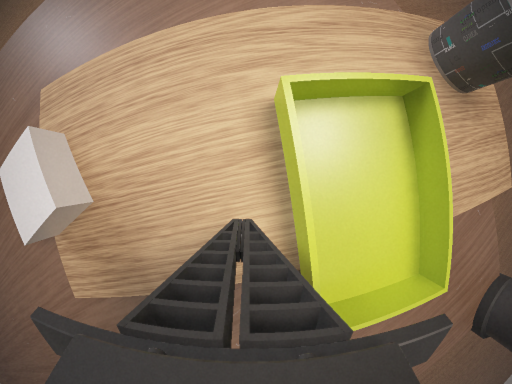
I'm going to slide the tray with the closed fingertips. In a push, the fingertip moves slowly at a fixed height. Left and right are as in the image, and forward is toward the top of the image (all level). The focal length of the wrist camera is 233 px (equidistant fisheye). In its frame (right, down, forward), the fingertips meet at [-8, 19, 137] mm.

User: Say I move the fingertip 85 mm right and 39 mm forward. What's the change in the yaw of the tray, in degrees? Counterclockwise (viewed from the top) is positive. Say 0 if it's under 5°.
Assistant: -22

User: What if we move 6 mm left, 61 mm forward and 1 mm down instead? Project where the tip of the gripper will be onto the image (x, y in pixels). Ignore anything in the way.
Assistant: [233, 122]

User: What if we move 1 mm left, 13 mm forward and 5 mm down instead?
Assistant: [240, 201]

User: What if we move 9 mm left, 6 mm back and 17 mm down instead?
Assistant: [230, 226]
